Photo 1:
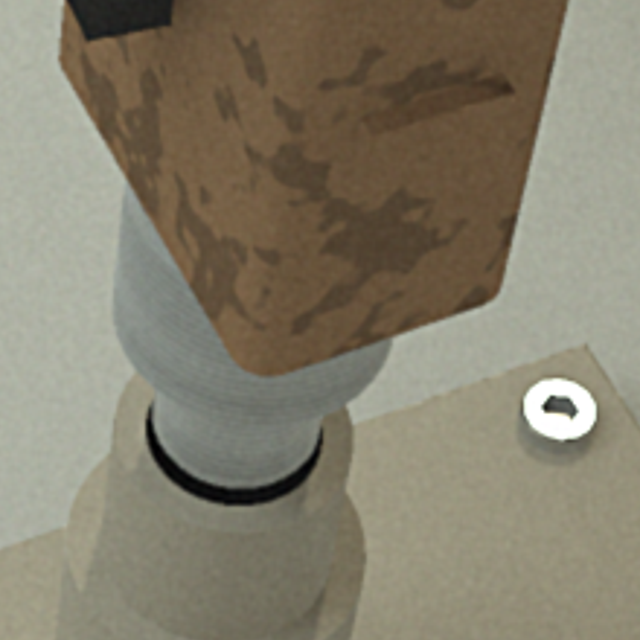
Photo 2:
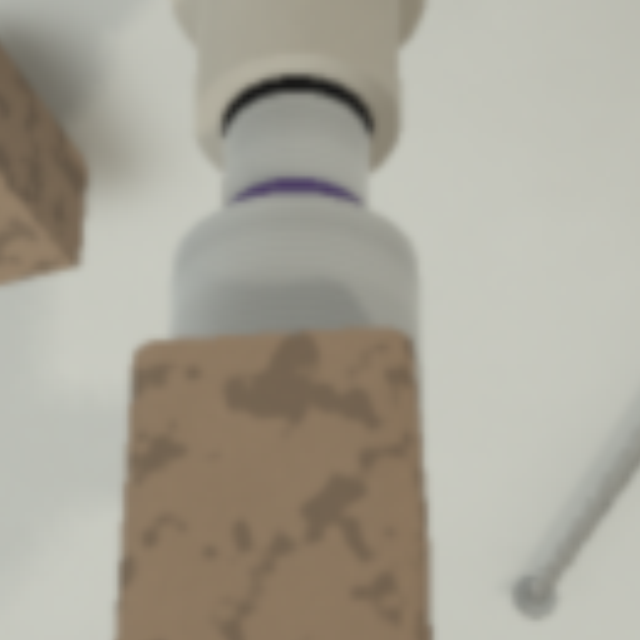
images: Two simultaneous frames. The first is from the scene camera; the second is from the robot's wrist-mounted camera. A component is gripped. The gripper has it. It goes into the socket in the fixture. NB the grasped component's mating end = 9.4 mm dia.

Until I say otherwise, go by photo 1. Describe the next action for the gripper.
It's lined up and straight, so guide it straight in.
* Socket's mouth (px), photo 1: (233, 432)
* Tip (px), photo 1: (235, 421)
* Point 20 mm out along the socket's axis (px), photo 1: (268, 214)
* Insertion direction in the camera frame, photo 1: [-0.03, 0.62, 0.78]
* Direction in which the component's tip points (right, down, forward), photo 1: [-0.03, 0.62, 0.78]
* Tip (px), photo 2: (296, 141)
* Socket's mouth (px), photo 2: (297, 128)
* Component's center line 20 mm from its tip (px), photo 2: (293, 404)
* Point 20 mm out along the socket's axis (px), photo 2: (293, 389)
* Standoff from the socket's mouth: 1.1 mm
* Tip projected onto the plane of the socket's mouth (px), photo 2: (297, 128)
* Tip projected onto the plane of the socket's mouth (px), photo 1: (233, 432)

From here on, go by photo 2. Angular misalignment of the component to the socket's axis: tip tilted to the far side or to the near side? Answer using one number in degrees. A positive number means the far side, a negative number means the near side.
0
